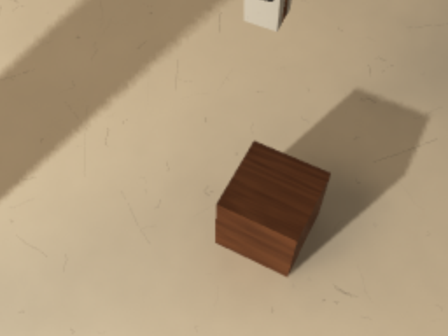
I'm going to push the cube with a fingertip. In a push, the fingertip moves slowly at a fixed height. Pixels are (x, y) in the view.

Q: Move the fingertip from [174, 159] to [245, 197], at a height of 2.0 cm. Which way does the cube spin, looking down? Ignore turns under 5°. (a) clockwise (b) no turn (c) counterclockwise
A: b
